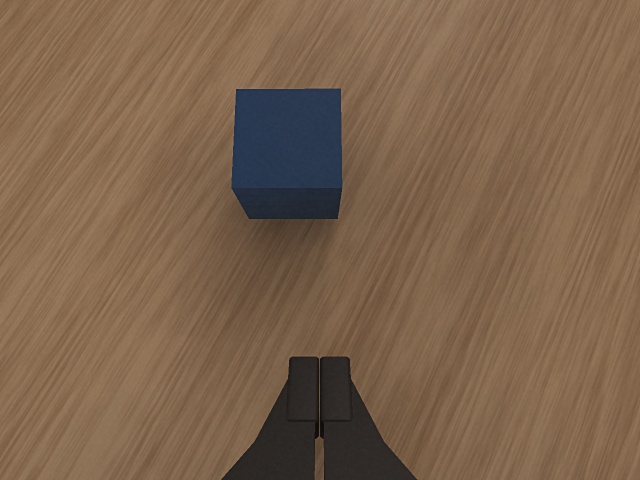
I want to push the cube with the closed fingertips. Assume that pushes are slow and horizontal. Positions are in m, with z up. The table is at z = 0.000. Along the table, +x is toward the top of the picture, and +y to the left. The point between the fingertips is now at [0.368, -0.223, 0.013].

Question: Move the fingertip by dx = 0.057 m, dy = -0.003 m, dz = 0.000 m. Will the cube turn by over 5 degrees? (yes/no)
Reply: yes
